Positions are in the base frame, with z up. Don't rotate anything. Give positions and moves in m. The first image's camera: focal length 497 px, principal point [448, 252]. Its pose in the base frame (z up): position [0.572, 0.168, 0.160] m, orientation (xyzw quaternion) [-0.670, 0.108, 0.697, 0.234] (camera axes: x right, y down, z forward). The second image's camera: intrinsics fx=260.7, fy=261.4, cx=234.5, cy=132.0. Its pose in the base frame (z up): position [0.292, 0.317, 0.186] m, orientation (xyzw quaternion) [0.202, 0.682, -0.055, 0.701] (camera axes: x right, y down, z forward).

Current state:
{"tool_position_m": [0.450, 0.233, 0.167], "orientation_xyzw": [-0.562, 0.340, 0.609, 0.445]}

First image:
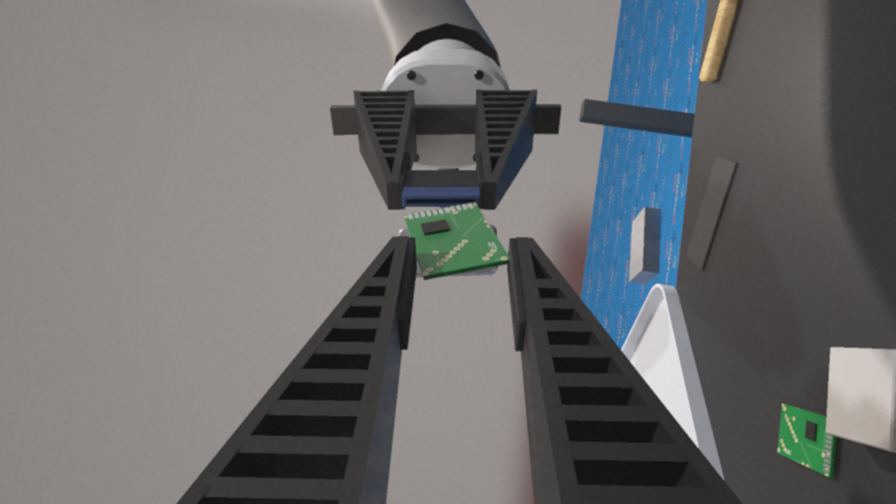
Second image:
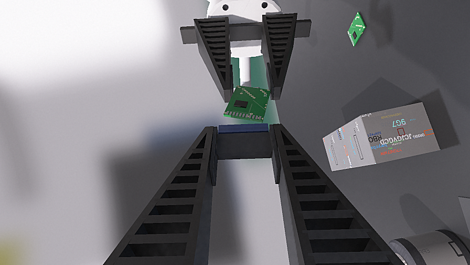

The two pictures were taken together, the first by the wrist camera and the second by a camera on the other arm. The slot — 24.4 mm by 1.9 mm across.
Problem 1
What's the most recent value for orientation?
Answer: [-0.562, 0.340, 0.609, 0.445]
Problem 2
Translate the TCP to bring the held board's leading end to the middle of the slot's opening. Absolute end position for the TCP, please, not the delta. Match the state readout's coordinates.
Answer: [0.443, 0.241, 0.168]
